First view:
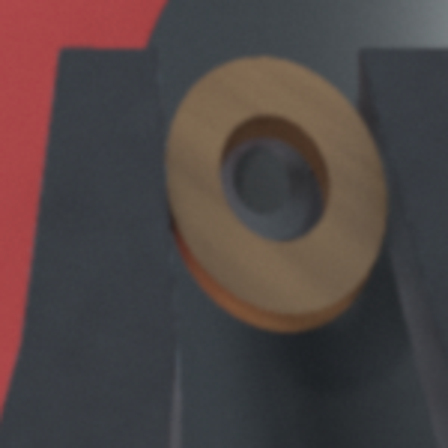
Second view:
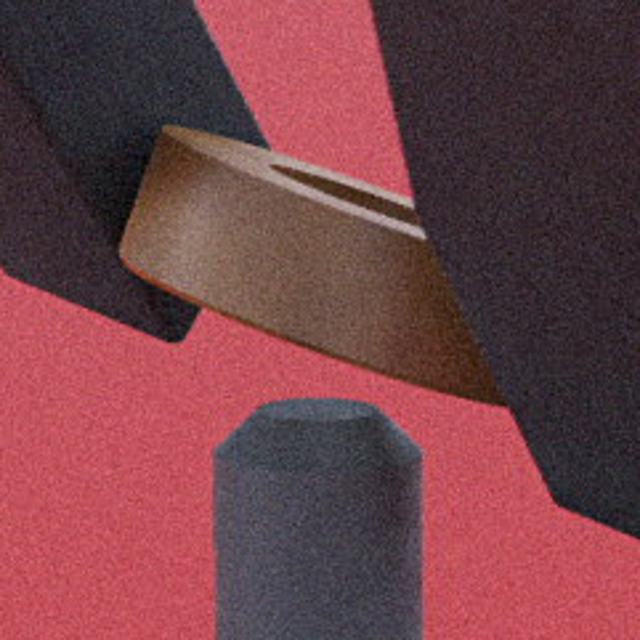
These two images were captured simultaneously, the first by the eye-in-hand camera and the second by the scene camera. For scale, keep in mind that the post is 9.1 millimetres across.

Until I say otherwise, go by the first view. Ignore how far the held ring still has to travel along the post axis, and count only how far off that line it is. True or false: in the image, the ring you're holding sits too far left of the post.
False
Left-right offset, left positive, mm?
-1.4 mm
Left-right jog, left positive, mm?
1.4 mm
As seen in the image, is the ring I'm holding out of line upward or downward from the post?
downward
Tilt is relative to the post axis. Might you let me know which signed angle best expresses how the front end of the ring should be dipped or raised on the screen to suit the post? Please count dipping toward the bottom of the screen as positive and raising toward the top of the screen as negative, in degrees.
-12.2°
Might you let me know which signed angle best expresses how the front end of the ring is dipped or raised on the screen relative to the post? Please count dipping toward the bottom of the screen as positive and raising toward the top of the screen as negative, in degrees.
+12.2°
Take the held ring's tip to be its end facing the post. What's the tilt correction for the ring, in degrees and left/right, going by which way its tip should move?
15.3° right
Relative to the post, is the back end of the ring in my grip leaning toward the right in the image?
Yes
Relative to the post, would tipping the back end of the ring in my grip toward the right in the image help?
No
